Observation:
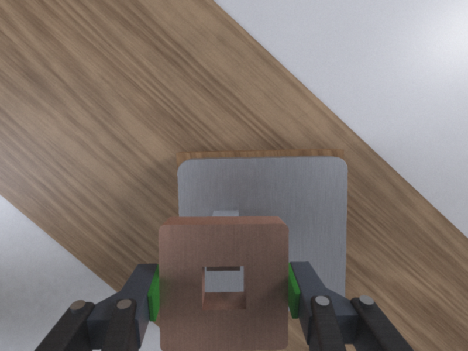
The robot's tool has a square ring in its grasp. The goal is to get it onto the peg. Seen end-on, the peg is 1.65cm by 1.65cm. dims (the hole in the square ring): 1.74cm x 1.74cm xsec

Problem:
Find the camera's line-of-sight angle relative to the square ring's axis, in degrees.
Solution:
21
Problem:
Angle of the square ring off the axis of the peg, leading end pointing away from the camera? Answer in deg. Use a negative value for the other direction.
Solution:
3
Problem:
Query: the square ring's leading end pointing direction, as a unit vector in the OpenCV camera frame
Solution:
[-0.03, -0.05, 1.00]
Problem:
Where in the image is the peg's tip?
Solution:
(222, 254)
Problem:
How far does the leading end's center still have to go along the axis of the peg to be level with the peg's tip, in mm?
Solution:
11.0 mm
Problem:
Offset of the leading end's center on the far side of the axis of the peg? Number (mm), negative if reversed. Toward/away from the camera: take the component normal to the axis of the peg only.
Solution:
4.1
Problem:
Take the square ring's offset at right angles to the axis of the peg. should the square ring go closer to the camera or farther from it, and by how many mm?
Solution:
closer to the camera, 4.1 mm
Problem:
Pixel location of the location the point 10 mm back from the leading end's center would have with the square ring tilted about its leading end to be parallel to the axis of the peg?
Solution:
(223, 283)
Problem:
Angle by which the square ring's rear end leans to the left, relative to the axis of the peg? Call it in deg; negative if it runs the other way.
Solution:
-2
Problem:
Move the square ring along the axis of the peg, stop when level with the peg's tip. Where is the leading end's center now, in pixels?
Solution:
(225, 262)
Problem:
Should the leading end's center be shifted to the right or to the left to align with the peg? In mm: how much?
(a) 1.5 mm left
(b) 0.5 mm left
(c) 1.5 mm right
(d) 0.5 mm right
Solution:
a
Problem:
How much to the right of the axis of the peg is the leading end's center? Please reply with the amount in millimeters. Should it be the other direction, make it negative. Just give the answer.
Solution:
1.5
